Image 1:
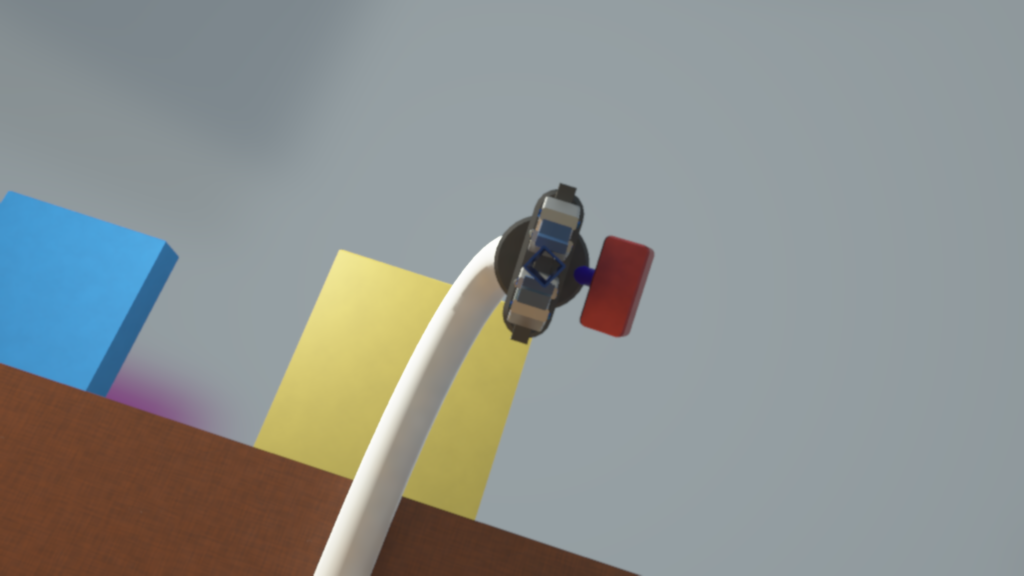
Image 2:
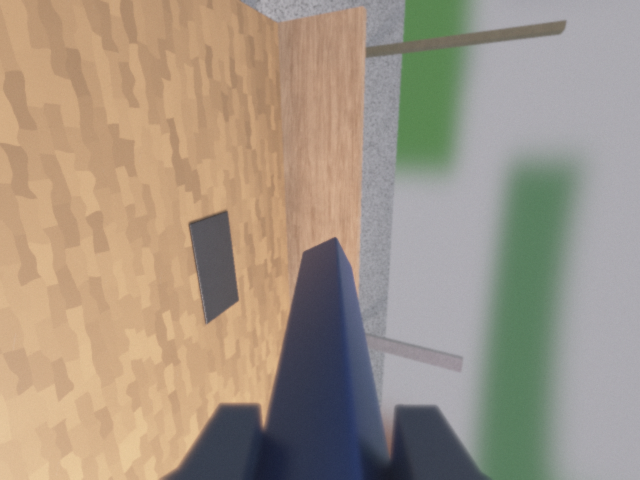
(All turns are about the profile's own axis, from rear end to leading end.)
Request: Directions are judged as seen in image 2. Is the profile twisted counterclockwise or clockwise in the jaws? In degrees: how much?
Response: counterclockwise, 26°

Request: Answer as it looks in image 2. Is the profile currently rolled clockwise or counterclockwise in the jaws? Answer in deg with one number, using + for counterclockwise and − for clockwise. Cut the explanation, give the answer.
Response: 26

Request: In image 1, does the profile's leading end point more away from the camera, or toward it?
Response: toward
